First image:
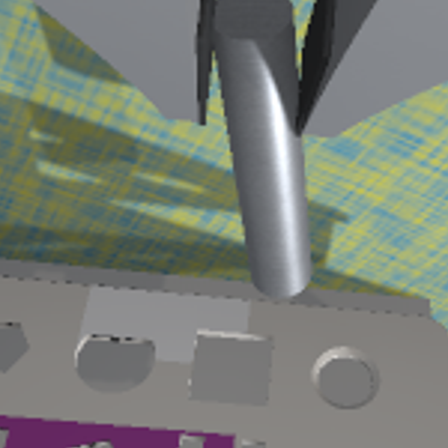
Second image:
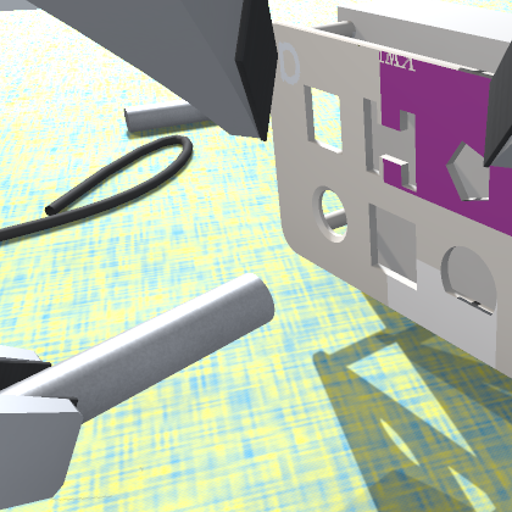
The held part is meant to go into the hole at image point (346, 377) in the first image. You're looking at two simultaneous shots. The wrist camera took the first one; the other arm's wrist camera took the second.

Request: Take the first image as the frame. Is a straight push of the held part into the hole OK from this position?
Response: Not yet. Tilt the held part's tail end 8 deg to the right, pivoting on its tip. Shift the held part 18.0 mm to the right and 2.9 mm nearer to the camera. Then push it straight in.
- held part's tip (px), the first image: x=281, y=272
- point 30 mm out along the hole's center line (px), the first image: x=364, y=309
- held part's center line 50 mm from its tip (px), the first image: x=260, y=91
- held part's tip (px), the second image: x=256, y=297
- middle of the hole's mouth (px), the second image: x=329, y=214
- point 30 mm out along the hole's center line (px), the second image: x=227, y=249
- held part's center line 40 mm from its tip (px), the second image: x=92, y=382
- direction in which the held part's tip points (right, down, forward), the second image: [0.63, -0.34, 0.70]
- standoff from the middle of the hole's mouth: 33.2 mm
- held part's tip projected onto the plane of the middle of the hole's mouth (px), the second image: x=371, y=253
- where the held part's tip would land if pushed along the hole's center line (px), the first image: x=271, y=351
